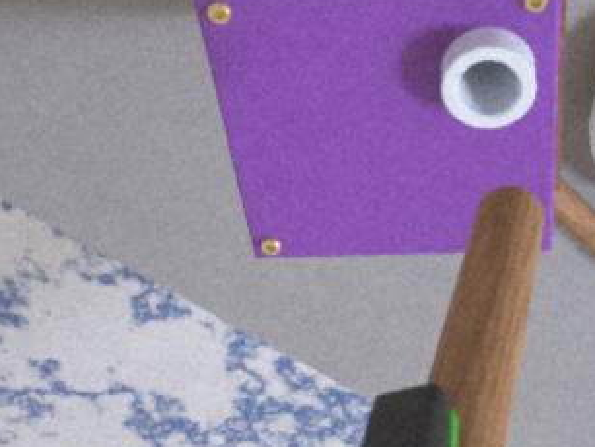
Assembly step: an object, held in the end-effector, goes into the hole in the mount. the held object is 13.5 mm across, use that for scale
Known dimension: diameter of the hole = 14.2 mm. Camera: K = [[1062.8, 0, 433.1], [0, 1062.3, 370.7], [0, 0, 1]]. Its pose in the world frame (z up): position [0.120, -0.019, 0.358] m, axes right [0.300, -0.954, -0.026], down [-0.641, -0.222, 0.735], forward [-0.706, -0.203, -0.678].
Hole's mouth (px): (488, 89)
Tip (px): (510, 217)
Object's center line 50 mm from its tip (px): (476, 362)
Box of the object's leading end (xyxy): [476, 185, 544, 247]
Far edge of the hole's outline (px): (489, 116)
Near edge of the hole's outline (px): (487, 61)
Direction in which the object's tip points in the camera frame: [0.16, -0.58, 0.80]
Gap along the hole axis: 47 mm
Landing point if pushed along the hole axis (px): (505, 86)
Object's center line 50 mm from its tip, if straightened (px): (517, 410)

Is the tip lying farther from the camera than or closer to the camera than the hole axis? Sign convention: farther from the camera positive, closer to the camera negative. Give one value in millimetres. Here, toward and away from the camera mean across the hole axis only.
-1

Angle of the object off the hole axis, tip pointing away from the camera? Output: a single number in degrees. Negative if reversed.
12

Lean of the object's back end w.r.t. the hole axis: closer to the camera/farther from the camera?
Closer

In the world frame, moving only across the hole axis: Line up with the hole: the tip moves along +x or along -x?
-x

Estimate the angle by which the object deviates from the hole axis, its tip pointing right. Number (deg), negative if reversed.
7

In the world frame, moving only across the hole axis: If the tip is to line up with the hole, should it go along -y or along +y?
+y

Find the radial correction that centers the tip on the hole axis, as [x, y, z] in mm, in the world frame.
[-2.1, 3.4, 0.0]

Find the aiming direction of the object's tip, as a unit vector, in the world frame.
[-0.15, -0.19, -0.97]
